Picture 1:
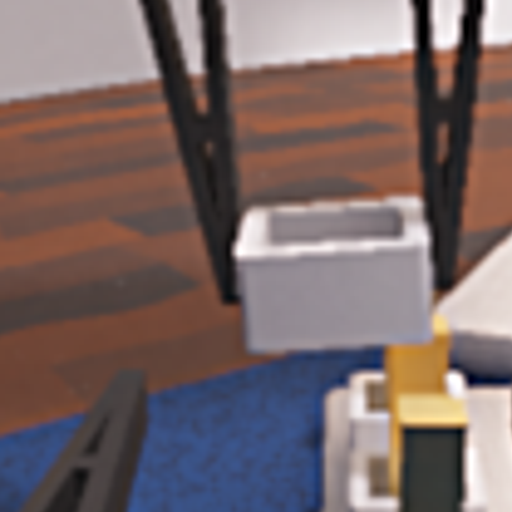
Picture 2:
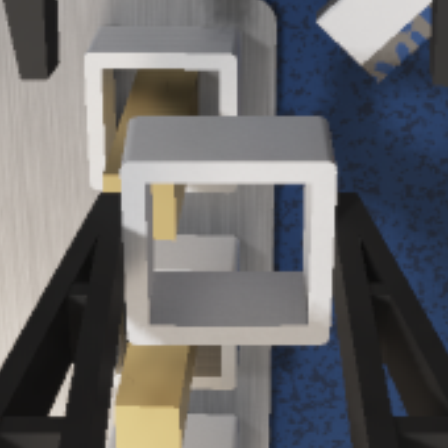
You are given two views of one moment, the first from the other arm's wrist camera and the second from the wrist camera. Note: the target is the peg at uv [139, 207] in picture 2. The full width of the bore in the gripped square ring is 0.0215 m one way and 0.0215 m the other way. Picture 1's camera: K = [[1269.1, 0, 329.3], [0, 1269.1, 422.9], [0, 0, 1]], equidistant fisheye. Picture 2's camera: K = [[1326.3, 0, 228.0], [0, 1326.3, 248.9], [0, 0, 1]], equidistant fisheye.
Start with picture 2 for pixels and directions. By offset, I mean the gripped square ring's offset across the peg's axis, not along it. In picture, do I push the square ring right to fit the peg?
No

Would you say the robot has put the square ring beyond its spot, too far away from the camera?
No

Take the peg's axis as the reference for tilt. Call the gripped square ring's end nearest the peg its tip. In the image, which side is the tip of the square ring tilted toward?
Left

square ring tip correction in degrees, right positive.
3
